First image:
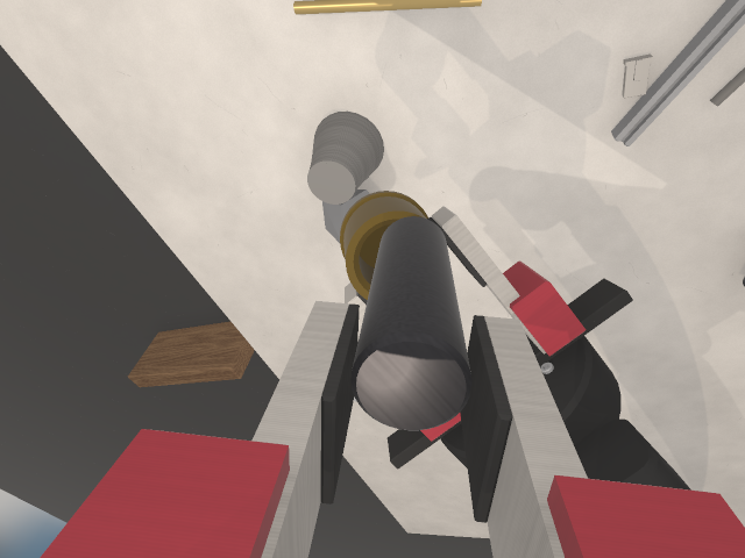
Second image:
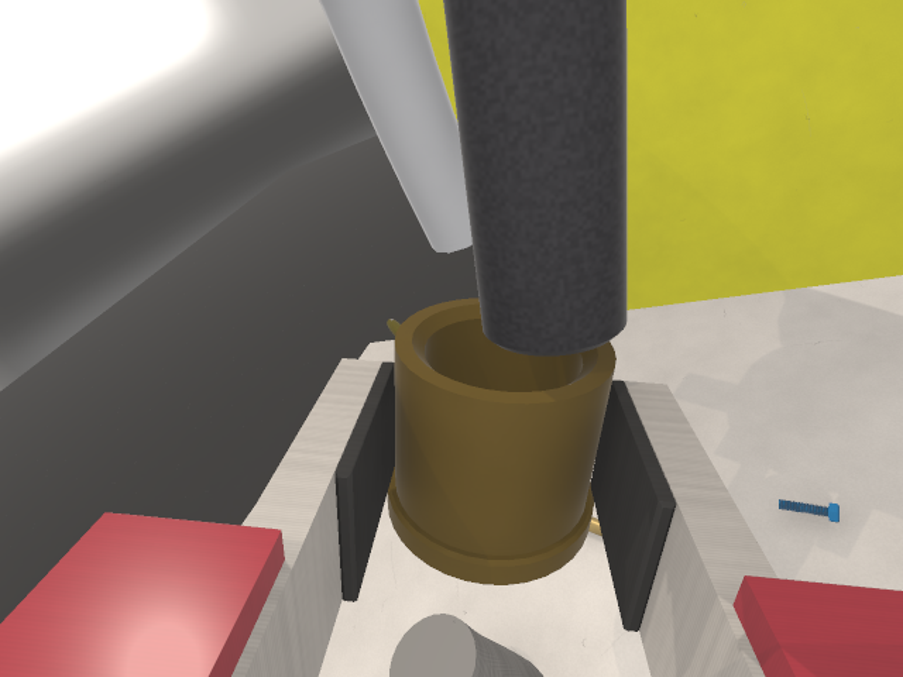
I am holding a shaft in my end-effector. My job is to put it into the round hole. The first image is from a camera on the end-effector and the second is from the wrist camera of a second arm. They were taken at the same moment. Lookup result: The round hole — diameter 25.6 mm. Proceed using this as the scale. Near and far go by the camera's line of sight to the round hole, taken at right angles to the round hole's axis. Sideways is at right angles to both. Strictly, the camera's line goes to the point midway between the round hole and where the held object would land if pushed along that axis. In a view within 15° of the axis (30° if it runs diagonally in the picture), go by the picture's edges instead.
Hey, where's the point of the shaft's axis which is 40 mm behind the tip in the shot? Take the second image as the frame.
(535, 45)
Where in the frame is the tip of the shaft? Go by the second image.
(553, 328)
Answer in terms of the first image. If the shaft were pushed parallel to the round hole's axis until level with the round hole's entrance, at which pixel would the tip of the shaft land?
(411, 245)
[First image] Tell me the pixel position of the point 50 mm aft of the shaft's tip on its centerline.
(411, 321)
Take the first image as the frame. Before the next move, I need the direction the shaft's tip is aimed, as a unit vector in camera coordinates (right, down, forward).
[0.09, -0.41, 0.91]
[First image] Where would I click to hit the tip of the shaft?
(413, 247)
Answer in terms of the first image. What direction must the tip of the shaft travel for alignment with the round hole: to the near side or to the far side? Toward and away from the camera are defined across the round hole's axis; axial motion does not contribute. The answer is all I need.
far side
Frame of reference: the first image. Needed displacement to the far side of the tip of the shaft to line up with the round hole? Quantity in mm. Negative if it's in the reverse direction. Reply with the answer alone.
2.4
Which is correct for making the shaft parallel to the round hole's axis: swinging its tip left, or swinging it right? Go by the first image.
left
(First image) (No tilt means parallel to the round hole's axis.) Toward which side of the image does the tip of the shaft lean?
Right
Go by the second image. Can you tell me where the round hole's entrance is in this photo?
(504, 341)
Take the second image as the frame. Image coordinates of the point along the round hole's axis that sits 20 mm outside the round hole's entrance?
(516, 218)
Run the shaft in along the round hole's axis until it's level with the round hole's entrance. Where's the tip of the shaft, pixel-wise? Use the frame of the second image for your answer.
(551, 342)
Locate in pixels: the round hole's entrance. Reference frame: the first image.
(396, 261)
